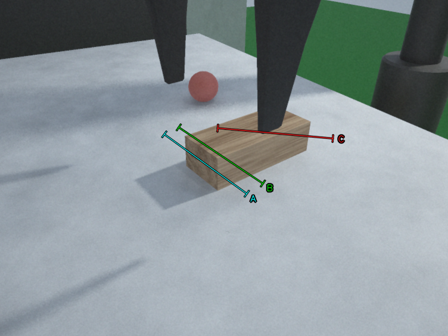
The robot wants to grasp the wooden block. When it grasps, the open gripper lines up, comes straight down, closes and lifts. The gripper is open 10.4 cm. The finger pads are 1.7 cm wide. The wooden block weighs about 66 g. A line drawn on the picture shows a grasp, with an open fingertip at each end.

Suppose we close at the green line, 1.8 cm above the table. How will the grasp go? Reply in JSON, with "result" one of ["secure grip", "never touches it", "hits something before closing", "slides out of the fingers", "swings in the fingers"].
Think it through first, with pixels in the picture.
Open fingertips: (178, 127) and (262, 183)
Way in: clear.
The fingers overlap it by 0.9 cm from their tips.
Width at the pads: 4.1 cm
Once gripped, the pads press on it head-on.
Weight: about 66 g
Center of mass: (249, 143), 3.4 cm horizontally from the middle of where it's gripped
The pads can hold that.
Answer: {"result": "secure grip"}
